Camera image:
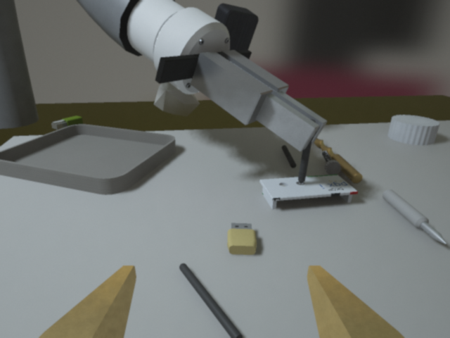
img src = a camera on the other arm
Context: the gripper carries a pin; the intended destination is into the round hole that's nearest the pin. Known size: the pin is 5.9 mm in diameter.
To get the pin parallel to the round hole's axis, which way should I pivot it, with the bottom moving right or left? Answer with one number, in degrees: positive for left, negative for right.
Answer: -2
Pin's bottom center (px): [300, 183]
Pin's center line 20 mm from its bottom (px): [304, 162]
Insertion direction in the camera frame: [-0.02, 0.91, 0.42]
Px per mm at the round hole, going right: 1.2
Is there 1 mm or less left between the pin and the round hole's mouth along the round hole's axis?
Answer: Yes
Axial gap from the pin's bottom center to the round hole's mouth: 0.2 mm
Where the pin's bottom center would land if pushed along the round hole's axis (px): [300, 183]
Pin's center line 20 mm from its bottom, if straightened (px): [303, 161]
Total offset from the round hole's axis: 0.7 mm
